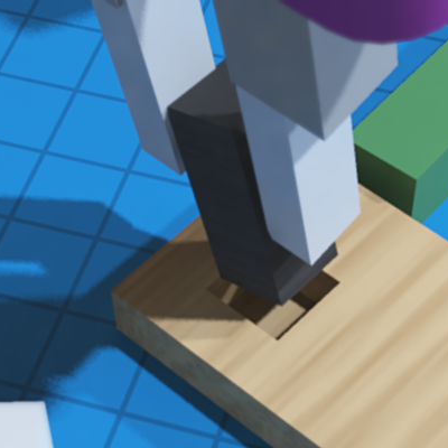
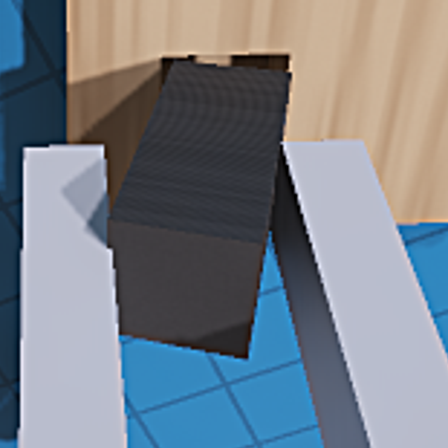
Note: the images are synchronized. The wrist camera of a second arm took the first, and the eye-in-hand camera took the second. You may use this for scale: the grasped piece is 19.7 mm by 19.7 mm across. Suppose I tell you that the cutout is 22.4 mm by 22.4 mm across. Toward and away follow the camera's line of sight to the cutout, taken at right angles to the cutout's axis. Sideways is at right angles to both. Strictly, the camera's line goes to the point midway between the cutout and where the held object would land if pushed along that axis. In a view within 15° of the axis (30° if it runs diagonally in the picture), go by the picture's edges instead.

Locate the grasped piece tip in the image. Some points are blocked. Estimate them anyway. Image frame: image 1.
(279,266)

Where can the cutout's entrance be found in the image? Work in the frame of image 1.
(273,285)

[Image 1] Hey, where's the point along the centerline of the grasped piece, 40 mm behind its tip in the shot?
(239,124)

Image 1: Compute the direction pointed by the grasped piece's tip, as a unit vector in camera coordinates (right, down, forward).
[0.22, 0.68, 0.70]

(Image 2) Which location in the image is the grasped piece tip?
(227,116)

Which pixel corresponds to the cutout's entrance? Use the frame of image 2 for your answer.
(220,110)

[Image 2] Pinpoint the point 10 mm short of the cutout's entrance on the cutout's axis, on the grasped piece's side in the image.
(230,139)

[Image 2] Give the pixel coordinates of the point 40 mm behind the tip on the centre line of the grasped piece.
(189,254)

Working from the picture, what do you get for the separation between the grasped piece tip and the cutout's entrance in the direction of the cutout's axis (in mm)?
5.5 mm

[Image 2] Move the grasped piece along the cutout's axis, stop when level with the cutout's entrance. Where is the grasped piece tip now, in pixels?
(222,101)

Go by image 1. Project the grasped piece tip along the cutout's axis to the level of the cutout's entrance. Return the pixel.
(278,281)

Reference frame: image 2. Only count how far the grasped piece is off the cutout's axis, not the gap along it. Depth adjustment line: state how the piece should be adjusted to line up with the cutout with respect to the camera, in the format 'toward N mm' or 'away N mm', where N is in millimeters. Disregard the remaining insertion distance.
away 1.7 mm

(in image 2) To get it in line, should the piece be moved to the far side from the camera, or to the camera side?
To the far side from the camera, 1.7 mm.

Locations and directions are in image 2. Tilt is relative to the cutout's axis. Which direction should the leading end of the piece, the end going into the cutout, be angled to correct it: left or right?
left

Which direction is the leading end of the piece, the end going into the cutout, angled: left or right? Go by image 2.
right

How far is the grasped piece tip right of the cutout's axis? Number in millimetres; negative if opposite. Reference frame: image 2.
+0.8

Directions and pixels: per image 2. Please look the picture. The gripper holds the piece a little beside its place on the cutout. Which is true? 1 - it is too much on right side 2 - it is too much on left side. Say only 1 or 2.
1
